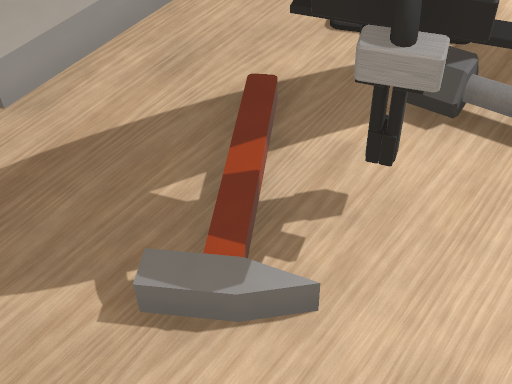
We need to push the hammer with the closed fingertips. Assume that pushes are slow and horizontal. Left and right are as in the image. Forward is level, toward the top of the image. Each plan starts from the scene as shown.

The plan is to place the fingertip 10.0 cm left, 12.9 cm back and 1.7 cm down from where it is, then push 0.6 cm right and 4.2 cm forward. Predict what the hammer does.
It slides, and turns counterclockwise by about 30° (seen from above).

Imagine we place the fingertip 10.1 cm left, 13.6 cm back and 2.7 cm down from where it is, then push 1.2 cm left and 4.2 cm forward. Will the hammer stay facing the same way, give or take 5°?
Yes

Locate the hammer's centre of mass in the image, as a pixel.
(216, 271)

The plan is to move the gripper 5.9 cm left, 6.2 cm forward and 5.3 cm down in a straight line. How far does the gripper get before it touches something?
About 7.9 cm

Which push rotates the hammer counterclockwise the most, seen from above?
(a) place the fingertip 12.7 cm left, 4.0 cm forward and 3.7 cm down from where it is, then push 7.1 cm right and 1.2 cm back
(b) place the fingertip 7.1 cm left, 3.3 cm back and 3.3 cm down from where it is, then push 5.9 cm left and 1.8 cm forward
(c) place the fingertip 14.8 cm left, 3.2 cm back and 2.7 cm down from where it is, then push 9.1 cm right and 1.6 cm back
(b)

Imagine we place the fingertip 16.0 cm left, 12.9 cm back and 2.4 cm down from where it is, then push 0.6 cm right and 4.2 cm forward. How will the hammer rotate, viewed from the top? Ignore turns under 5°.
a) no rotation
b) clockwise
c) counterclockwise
b

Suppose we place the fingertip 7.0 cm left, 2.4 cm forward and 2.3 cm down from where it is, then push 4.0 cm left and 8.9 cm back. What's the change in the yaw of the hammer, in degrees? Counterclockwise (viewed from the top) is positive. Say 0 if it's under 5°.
26

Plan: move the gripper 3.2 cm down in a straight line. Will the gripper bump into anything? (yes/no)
no

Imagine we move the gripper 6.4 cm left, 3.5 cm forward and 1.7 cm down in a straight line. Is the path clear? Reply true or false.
true

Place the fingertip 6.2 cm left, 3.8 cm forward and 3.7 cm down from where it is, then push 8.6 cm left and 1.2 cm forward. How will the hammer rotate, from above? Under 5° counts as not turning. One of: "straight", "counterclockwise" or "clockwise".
counterclockwise

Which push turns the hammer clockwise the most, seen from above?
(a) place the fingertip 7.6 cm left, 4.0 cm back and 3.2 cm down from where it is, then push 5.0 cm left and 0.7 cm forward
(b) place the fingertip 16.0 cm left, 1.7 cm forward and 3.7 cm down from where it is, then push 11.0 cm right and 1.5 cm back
(b)

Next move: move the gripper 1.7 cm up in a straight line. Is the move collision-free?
Yes.

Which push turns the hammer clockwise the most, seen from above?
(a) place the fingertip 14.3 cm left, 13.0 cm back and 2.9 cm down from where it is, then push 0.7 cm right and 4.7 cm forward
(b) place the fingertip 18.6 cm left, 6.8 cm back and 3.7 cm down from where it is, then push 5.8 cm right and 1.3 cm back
(a)
